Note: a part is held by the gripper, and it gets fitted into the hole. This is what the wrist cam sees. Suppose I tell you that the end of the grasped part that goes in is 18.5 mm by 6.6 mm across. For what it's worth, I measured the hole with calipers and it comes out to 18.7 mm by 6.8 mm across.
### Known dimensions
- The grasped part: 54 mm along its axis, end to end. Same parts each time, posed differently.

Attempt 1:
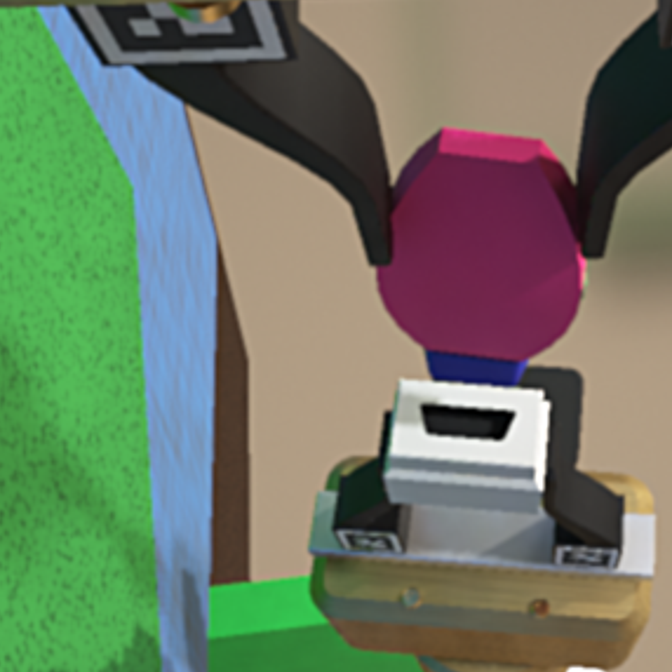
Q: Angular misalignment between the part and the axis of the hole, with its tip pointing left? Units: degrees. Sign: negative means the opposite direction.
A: 3
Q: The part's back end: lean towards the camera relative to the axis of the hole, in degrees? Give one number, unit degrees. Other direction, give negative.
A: -3
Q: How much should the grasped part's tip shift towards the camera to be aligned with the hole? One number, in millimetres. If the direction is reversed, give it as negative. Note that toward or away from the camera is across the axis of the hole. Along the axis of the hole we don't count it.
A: 1.4

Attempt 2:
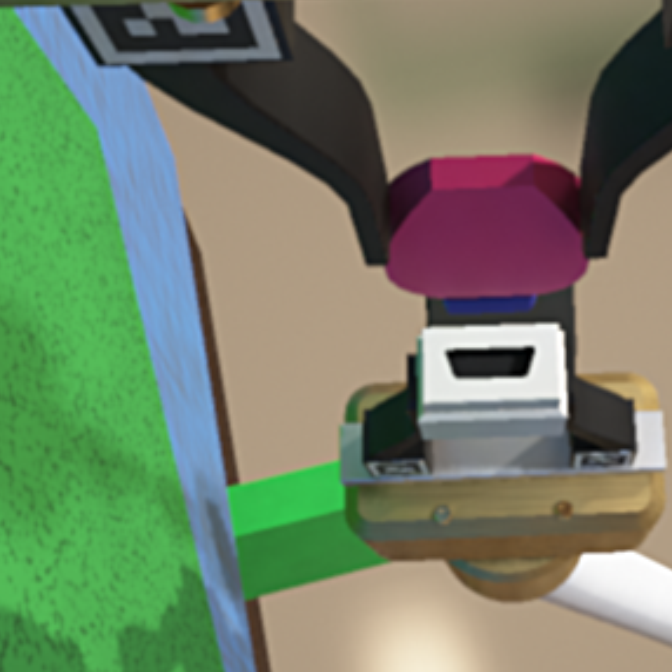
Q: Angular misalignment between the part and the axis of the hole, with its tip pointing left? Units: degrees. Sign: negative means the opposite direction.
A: 0
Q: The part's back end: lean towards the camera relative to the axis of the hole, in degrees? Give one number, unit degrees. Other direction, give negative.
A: 7
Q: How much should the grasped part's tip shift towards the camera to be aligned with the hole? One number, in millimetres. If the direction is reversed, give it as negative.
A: 2.9

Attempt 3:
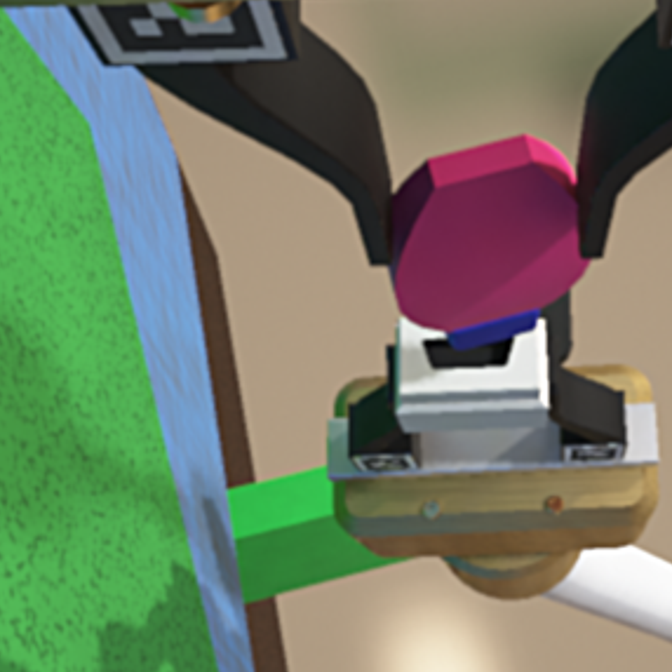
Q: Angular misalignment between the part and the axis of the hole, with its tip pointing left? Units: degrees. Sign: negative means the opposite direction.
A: 0
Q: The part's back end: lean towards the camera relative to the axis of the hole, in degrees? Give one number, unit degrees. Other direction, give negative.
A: 0
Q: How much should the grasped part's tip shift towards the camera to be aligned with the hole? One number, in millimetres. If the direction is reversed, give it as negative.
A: -3.4

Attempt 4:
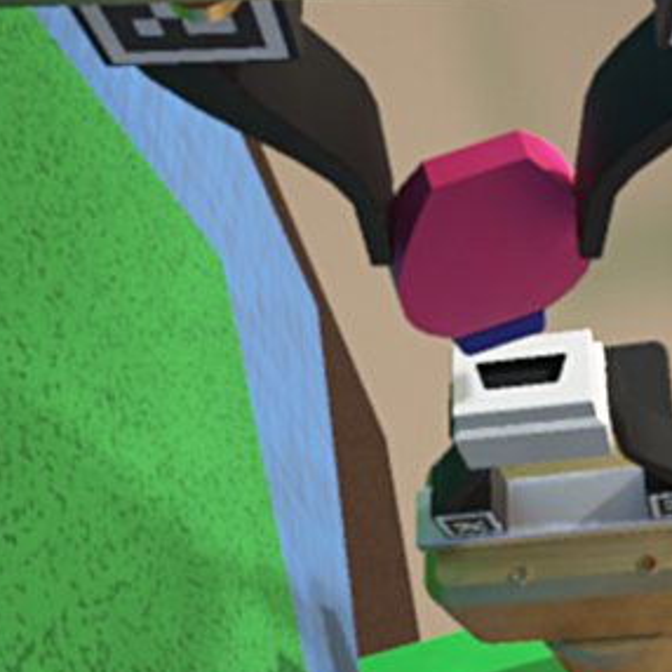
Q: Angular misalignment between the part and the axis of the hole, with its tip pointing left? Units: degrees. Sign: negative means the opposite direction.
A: 5
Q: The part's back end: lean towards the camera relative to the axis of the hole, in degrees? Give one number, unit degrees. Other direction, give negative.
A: 11
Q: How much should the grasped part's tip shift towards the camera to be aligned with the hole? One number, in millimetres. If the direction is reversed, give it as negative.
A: -3.8
